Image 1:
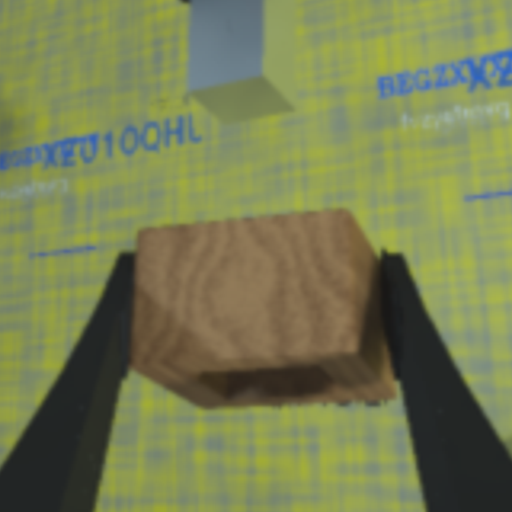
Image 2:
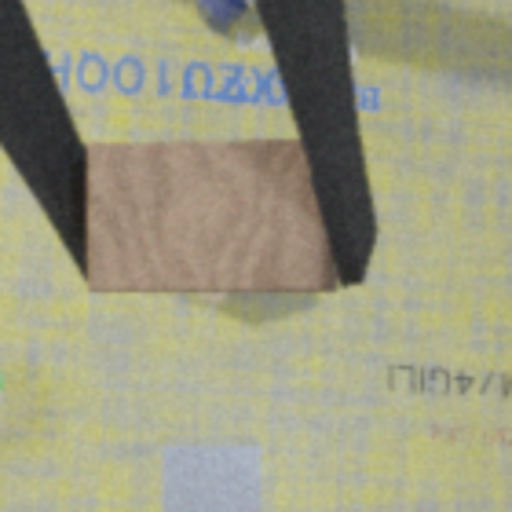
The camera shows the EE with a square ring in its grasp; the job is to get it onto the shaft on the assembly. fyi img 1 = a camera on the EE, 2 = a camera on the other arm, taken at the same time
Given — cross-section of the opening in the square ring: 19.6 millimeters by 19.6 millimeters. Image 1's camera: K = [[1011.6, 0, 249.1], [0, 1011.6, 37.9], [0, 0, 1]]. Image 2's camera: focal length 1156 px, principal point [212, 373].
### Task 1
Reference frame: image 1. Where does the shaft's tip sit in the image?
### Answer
[242, 101]

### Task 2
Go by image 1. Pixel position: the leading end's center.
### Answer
[269, 253]

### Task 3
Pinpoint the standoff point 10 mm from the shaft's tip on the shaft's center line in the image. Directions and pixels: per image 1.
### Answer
[241, 159]

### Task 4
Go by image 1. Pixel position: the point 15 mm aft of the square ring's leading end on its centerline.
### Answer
[269, 350]

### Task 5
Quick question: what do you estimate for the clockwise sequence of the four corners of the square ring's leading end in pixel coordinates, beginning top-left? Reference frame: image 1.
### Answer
[133, 228], [349, 206], [390, 275], [205, 290]

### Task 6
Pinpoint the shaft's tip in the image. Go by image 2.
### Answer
[212, 440]

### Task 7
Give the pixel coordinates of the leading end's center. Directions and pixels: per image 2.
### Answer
[221, 292]

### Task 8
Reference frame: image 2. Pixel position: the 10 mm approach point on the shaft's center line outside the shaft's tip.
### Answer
[212, 367]

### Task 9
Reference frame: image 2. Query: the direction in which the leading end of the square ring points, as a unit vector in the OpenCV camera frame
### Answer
[0.00, 1.00, 0.06]

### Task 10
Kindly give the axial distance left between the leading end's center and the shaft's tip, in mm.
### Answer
20.4 mm

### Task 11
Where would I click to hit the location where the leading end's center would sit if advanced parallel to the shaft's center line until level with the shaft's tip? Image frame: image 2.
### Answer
[221, 429]

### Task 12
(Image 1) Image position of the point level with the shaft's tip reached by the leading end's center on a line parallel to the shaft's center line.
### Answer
[269, 135]

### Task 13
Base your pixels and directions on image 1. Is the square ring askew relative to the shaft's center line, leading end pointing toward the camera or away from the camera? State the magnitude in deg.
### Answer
0°

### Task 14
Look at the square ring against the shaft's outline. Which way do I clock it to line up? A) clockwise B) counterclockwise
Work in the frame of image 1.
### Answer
B

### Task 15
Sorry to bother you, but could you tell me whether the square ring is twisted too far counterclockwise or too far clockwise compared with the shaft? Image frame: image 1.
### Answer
Clockwise

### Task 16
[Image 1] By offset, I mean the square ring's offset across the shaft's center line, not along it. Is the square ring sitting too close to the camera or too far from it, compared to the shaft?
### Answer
Too far

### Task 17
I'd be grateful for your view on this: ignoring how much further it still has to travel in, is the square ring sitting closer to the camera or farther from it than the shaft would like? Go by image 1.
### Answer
farther

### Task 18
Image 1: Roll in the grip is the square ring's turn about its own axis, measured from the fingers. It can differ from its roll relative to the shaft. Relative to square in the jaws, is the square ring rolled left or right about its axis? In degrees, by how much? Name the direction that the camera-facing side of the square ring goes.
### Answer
Left, 17°
